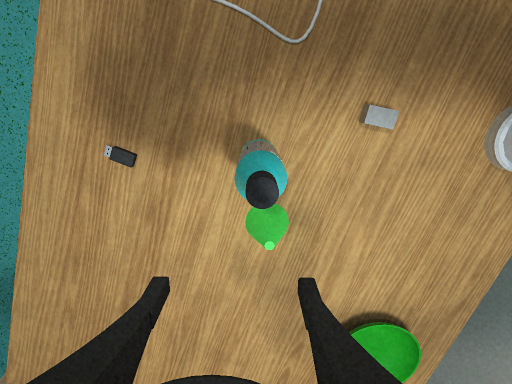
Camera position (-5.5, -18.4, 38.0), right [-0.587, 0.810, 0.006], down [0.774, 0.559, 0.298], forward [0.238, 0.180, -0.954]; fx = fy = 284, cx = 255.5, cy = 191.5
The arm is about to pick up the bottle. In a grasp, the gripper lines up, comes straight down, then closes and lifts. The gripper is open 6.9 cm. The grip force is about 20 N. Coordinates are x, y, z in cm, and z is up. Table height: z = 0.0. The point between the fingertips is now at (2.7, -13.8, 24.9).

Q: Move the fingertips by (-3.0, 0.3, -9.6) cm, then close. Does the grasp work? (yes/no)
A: yes

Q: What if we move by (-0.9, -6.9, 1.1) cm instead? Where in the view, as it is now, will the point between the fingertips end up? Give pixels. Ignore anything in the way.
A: (118, 209)

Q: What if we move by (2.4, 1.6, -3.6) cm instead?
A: (236, 288)

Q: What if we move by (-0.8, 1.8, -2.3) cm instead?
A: (267, 268)

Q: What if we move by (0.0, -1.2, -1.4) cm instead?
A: (219, 260)

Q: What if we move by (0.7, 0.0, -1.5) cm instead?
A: (228, 278)

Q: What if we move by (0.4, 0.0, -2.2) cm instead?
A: (232, 267)

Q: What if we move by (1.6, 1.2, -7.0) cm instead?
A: (240, 253)

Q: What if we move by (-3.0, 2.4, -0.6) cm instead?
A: (302, 262)
